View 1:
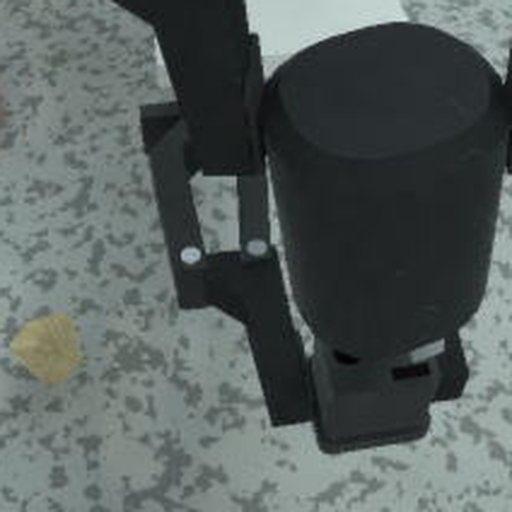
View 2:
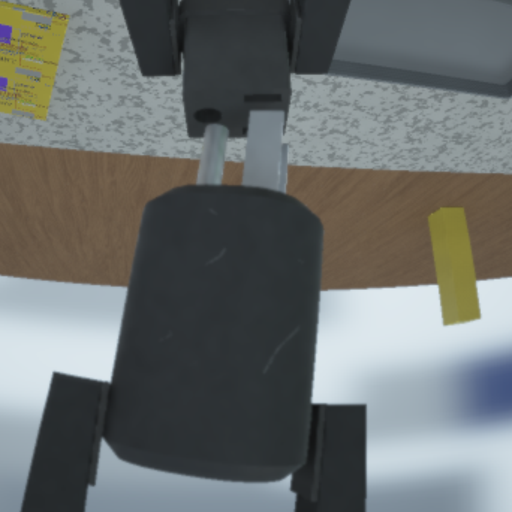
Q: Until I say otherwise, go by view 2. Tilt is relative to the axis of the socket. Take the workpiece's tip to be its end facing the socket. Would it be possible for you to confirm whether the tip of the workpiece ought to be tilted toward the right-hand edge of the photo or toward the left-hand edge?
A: It ought to be tilted toward the left-hand edge.

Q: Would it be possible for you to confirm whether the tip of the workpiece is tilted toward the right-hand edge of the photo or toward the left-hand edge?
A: It is tilted toward the right-hand edge.

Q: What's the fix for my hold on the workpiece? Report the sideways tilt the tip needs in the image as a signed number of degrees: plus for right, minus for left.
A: -8°

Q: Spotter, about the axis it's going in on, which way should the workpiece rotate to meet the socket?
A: Clockwise

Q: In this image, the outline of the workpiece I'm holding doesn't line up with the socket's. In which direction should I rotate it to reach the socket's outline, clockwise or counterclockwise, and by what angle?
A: Clockwise, 10°.

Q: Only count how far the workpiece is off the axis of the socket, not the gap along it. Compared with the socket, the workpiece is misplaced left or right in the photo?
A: Right

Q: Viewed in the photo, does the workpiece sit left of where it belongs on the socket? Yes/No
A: No
